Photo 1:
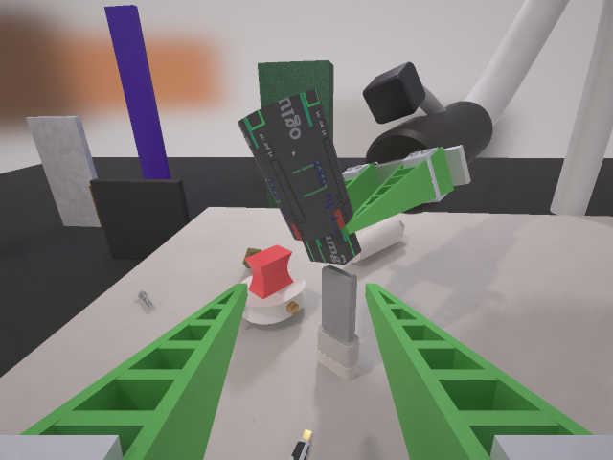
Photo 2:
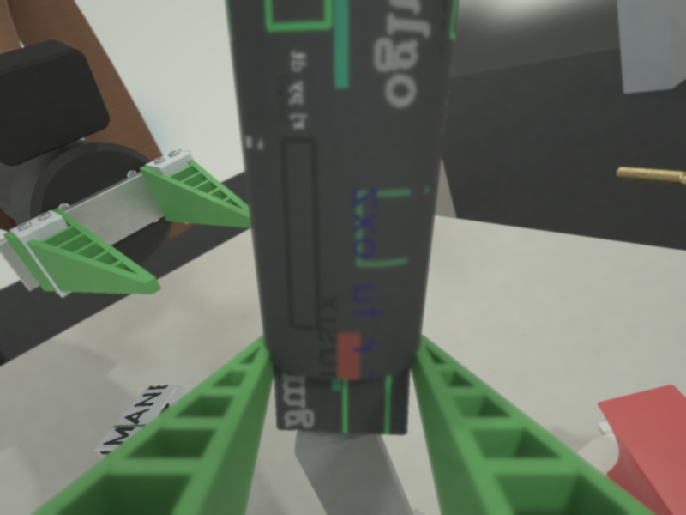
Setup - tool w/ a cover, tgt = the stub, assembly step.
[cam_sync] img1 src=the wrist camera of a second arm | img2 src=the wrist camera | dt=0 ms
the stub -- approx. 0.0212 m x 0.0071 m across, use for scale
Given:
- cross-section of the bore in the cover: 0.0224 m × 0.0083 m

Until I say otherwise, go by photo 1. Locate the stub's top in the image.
(339, 270)
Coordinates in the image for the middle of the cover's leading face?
(335, 256)
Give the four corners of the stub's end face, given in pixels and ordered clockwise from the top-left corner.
(322, 266), (329, 263), (356, 274), (350, 278)
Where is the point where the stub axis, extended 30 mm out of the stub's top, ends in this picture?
(340, 222)
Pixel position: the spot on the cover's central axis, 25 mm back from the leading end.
(320, 217)
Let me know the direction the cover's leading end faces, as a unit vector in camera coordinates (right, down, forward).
[0.36, 0.89, 0.27]
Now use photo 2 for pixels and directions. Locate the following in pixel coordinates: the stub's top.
(331, 428)
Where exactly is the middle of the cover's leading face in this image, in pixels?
(343, 412)
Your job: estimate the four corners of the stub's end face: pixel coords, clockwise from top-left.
(296, 429), (368, 410), (369, 426), (294, 447)
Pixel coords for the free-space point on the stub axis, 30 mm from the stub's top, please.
(288, 335)
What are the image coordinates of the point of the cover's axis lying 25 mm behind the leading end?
(343, 317)
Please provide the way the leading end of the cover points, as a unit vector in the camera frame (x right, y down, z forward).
[0.00, 0.96, 0.28]
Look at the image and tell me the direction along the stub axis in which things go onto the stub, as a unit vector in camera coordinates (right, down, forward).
[0.32, 0.85, 0.41]
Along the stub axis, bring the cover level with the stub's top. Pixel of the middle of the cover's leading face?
(351, 431)
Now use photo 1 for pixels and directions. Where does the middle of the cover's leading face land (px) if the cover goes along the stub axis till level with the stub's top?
(335, 265)
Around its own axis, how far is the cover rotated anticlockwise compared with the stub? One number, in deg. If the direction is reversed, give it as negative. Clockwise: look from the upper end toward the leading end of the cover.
-4
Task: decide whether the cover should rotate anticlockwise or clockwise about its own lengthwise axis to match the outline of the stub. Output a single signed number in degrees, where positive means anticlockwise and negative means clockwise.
4
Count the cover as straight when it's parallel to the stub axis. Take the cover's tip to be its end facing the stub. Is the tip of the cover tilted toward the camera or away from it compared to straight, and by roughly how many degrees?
Toward the camera, 5°
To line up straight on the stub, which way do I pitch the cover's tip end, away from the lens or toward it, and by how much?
Away from the lens, 5°
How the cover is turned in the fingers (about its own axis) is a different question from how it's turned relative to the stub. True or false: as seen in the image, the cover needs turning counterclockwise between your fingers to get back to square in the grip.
True
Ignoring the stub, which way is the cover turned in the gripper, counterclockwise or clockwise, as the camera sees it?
It's turned clockwise in the gripper.
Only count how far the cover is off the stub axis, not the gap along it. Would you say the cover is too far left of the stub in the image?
Yes
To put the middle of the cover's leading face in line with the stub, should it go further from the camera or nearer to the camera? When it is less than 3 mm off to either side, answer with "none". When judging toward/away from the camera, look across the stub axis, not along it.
nearer
